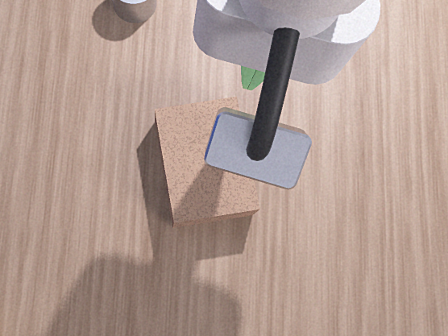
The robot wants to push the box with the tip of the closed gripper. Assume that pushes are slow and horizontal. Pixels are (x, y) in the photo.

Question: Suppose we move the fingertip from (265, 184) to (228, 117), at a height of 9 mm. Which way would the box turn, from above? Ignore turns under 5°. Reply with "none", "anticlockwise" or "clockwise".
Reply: anticlockwise
